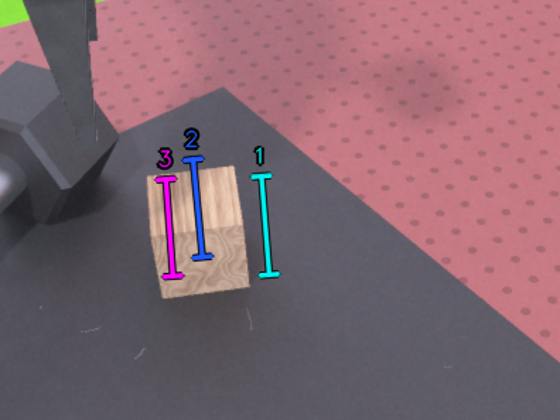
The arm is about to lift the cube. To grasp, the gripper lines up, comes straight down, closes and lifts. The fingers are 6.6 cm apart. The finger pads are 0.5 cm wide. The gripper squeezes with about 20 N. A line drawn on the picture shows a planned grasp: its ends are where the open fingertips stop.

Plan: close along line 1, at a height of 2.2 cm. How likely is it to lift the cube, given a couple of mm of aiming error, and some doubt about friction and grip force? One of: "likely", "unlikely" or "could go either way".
unlikely
